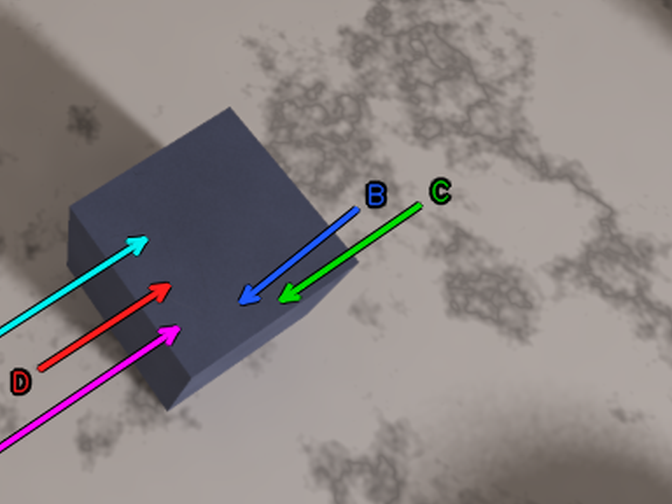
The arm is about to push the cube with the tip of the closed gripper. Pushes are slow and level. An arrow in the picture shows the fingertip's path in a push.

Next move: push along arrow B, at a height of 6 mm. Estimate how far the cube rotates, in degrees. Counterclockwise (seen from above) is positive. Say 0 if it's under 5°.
-34
